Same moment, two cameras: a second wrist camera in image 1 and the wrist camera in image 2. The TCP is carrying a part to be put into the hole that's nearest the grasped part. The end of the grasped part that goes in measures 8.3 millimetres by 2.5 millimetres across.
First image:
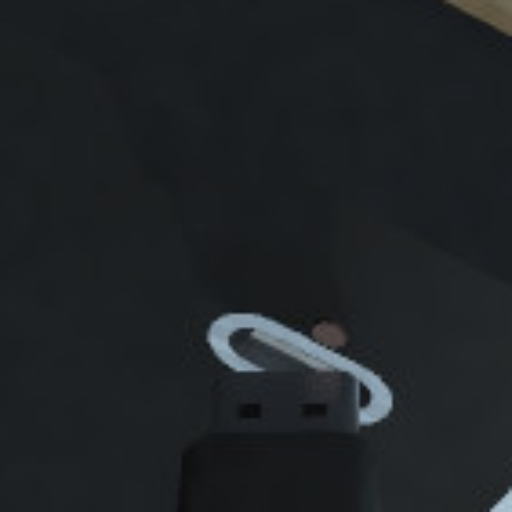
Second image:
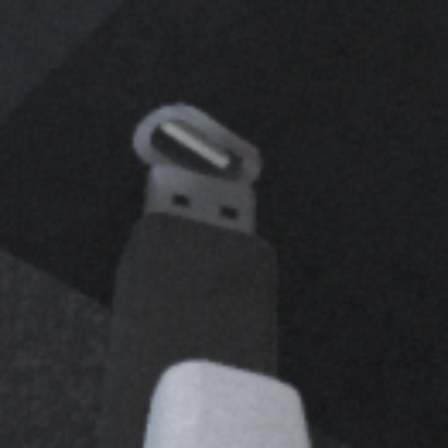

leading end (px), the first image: [286, 384]
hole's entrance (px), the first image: [300, 368]
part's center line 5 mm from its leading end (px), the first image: [282, 450]
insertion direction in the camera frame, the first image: [0.26, -0.57, 0.78]
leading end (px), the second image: [201, 185]
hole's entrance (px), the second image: [198, 152]
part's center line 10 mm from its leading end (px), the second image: [195, 290]
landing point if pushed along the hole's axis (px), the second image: [195, 165]
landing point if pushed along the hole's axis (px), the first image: [296, 354]
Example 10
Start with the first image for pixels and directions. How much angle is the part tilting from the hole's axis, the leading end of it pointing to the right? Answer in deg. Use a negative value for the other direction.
-12
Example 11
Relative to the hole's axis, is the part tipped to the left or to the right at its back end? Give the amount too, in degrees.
12° right
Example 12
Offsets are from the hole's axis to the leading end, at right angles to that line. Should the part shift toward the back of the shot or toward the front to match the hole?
Toward the back
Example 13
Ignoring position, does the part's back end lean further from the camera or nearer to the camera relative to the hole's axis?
nearer
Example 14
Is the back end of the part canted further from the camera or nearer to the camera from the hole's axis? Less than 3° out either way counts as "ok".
nearer
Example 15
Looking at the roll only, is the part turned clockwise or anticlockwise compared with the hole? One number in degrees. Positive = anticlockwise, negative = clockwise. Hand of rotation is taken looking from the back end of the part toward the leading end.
+28
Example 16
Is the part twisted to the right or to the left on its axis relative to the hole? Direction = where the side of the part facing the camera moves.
left
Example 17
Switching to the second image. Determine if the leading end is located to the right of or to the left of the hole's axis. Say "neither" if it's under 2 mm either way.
neither
